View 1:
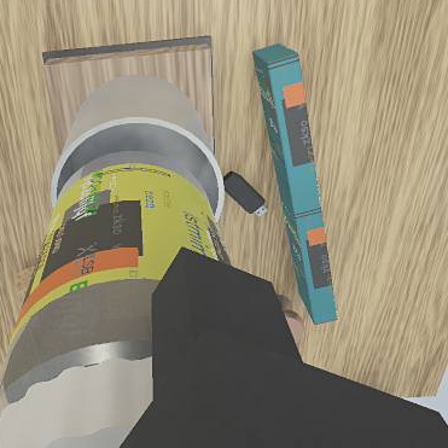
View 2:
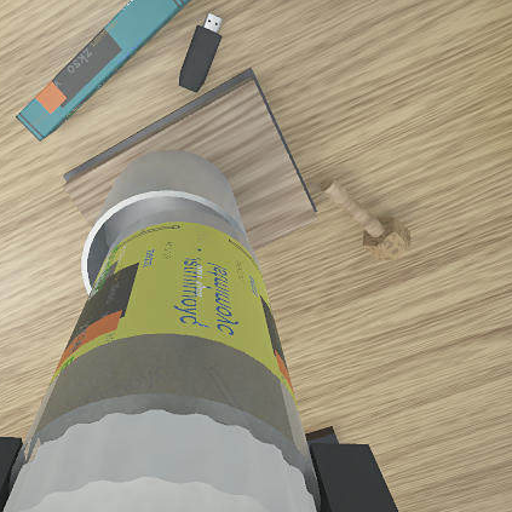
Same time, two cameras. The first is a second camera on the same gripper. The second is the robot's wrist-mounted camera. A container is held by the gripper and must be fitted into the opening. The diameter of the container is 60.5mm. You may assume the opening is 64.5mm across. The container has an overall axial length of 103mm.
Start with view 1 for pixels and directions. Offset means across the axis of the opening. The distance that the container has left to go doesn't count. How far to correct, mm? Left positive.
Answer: -2 mm
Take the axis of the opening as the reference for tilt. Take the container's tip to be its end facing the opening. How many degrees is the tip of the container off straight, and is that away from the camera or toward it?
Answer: 2°, away from the camera
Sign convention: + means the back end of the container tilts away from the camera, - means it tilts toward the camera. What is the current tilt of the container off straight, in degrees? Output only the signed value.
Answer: -2
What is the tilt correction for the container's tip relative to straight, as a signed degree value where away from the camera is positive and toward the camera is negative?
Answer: -2°
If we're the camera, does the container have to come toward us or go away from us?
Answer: toward us
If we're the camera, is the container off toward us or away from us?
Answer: away from us
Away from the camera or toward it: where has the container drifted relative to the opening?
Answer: Away from it
